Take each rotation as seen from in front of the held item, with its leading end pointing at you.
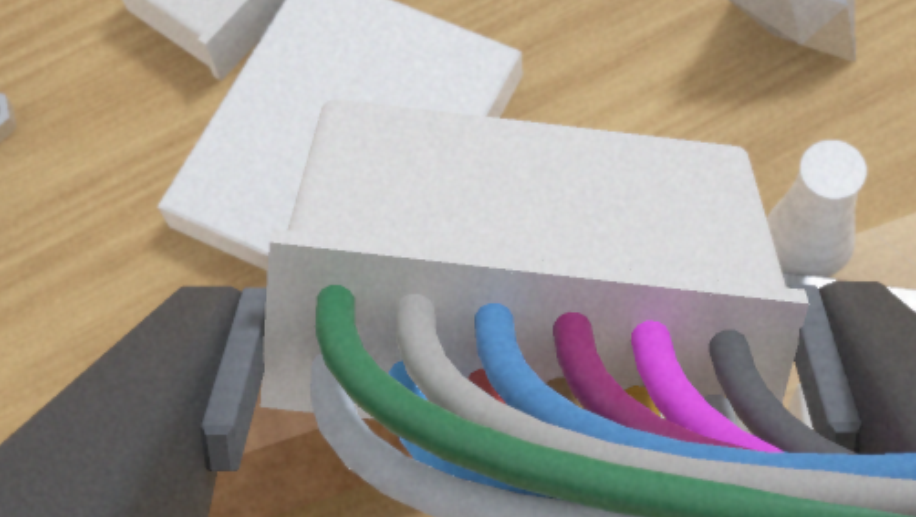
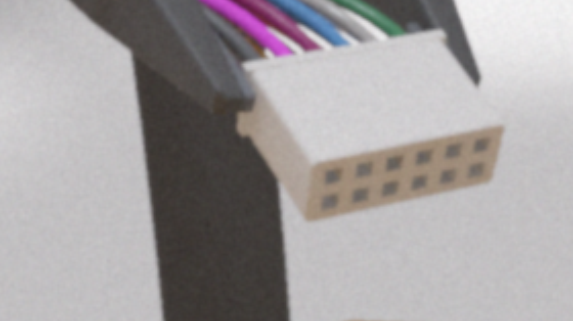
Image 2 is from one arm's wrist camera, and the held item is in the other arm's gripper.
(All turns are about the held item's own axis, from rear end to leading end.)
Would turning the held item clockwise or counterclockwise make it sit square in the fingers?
Clockwise
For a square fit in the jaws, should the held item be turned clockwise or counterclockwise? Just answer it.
Clockwise
